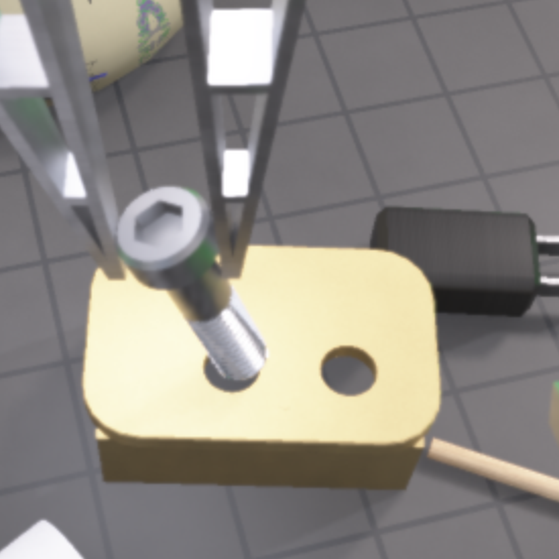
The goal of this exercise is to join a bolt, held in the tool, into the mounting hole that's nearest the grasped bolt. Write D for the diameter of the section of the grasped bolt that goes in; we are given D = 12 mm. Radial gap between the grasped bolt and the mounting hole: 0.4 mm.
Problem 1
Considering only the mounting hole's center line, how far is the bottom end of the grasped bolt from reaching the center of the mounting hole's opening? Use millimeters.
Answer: 5.0 mm
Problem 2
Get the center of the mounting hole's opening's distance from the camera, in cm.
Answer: 26.0 cm
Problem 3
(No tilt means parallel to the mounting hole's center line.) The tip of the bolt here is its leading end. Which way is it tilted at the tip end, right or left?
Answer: right
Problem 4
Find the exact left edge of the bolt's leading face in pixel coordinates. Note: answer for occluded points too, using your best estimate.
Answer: x=217, y=359
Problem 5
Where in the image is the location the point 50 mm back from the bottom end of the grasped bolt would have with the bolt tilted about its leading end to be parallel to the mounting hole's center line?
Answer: x=254, y=222
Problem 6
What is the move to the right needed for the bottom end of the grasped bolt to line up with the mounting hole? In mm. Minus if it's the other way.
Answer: -2.2
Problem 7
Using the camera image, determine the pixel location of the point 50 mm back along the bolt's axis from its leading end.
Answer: x=160, y=225
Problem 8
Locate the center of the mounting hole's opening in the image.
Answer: x=231, y=367
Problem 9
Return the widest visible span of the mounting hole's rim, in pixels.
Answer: 58 px
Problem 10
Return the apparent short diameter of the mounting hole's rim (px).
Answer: 51 px
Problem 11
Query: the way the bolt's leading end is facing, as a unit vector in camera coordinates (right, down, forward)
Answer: [0.30, 0.47, 0.83]
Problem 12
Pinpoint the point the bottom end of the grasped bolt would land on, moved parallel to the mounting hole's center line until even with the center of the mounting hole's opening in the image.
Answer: x=241, y=368
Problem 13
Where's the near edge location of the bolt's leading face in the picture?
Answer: x=240, y=381
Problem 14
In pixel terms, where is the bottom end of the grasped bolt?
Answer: x=242, y=357
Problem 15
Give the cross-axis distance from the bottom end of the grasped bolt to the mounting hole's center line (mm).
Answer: 2.2 mm
